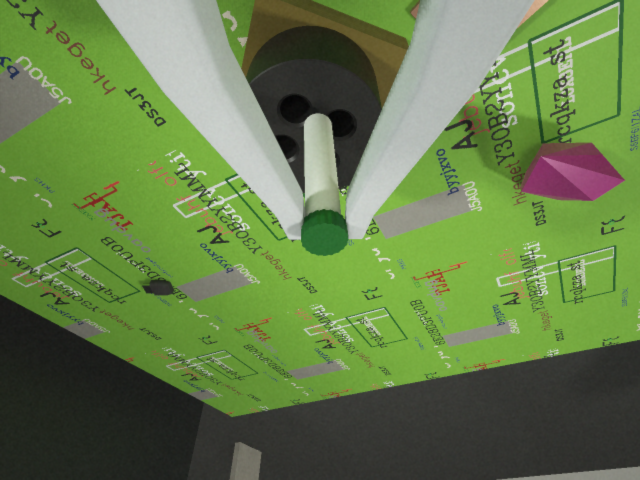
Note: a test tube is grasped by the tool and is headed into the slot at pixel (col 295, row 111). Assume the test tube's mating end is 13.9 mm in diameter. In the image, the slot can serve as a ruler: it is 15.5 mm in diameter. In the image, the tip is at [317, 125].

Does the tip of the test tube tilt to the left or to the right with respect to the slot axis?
left
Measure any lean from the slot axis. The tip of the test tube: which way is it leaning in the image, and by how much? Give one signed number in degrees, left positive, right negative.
3°
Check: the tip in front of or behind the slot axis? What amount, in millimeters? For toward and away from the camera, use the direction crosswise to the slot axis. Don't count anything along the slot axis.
4 mm behind
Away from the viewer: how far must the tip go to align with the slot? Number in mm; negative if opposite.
-4
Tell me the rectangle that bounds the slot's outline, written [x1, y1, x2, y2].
[279, 96, 310, 124]
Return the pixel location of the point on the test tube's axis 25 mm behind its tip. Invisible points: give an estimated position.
[319, 153]
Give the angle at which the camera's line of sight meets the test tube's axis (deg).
30
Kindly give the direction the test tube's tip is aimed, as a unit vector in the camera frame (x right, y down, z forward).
[-0.04, -0.73, 0.69]
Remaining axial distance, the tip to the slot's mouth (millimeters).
5 mm
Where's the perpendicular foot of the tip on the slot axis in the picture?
[294, 116]
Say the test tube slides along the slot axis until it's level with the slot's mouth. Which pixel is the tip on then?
[318, 119]
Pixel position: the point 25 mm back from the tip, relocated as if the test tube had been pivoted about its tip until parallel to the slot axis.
[316, 153]
